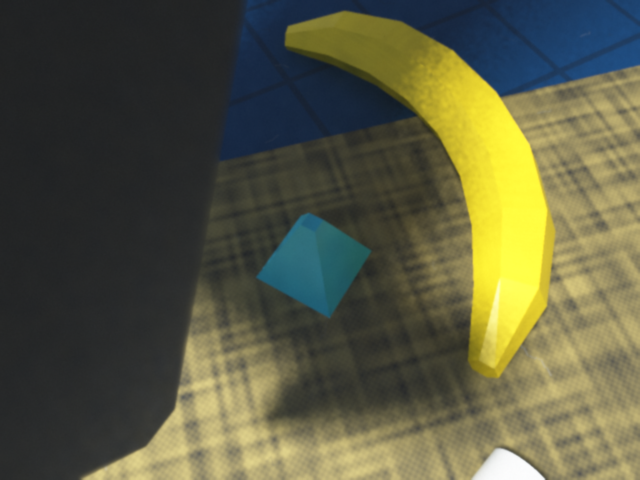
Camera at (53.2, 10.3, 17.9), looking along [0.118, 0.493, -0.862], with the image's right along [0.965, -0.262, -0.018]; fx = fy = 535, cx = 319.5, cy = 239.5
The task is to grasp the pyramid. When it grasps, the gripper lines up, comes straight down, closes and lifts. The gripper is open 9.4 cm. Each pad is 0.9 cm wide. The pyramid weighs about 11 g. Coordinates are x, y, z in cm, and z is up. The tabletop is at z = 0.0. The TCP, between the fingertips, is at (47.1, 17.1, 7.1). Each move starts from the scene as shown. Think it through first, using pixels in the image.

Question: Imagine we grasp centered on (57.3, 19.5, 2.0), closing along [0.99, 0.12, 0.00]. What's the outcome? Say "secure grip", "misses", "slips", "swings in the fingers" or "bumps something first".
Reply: Open fingertips: (242, 269) and (487, 182)
Their height above the table: 2.0 cm
Way in: a finger hits the banana at (496, 159).
Answer: bumps something first

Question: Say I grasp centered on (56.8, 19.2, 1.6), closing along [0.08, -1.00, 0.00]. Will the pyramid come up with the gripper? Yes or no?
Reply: Open fingertips: (314, 144) and (416, 362)
Their height above the table: 1.6 cm
Way in: clear.
The fingers overlap it by 0.2 cm from their tips.
They only catch its edge, so the first finger pushes it aside.
Answer: No
